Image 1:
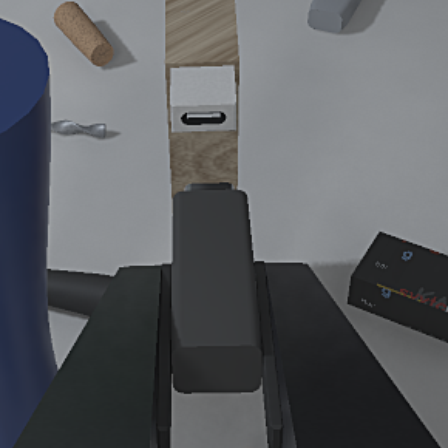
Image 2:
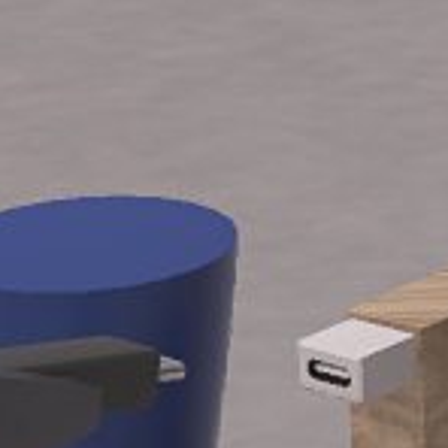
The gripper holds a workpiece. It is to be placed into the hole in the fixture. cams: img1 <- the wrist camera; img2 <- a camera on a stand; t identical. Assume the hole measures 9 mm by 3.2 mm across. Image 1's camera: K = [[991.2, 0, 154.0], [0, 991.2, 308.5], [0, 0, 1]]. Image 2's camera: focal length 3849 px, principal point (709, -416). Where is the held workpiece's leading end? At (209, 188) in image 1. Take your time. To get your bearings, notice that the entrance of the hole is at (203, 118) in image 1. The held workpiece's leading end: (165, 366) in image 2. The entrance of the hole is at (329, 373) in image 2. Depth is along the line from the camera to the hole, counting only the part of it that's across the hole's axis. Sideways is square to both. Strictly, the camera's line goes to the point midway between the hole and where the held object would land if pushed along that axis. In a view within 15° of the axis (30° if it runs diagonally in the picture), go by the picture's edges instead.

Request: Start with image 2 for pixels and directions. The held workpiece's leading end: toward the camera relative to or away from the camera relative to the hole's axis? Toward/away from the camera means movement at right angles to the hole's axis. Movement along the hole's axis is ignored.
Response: Toward
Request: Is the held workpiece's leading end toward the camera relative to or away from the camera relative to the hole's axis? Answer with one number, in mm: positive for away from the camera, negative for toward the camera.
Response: -5.7
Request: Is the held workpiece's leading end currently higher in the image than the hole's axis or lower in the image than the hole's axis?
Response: Higher
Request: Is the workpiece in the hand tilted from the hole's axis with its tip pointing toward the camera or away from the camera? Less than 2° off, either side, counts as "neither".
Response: Away
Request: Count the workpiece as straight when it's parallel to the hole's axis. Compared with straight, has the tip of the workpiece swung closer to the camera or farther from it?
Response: farther
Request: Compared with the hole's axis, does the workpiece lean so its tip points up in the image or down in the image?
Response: Down
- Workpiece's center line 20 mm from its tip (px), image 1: (212, 255)
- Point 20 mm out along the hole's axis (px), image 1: (205, 185)
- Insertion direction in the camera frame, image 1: [0.01, -0.75, 0.66]
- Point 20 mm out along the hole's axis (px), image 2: (234, 414)
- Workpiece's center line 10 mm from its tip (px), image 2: (114, 372)
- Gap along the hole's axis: 33.6 mm
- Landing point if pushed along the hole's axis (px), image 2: (328, 299)
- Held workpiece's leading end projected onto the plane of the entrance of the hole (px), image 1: (205, 69)
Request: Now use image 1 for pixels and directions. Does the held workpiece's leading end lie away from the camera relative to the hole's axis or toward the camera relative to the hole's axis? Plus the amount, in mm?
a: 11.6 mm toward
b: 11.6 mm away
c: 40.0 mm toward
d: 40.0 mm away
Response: a
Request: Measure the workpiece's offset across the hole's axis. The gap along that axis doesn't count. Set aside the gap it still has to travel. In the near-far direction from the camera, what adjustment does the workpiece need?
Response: Move it farther from the camera.
